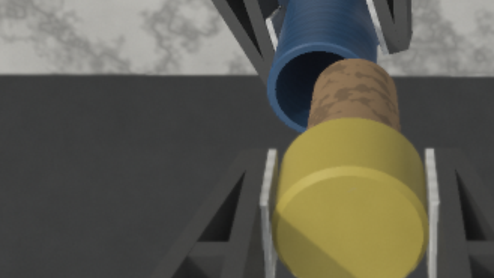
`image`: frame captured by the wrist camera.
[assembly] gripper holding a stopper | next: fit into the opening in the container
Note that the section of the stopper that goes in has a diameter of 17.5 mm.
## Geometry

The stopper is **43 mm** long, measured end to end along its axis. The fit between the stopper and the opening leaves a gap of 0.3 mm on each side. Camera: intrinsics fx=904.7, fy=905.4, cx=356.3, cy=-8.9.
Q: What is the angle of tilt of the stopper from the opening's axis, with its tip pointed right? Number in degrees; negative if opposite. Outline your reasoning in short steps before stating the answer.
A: Tip at [354, 95]
30 mm back along its center line: [351, 186]
If it were straight, that would be at [346, 187]
The difference has a component of 5.0 px right
At about 6.01 px/mm, that's 5.0 / 6.01 = 0.8 mm
Its back end leans asin(0.8 / 30) = 2° that way, so its tip points left
=> -2
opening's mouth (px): [320, 91]
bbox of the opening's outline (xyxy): [275, 51, 366, 130]
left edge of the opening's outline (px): [275, 86]
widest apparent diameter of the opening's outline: 92 px
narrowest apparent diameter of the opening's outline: 79 px
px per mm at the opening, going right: 5.1
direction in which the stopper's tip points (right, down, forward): [0.02, -0.40, 0.92]
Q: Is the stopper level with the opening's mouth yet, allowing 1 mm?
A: yes
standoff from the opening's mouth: 0.4 mm
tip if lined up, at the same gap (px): [320, 92]
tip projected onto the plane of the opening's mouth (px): [355, 94]
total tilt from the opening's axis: 2°
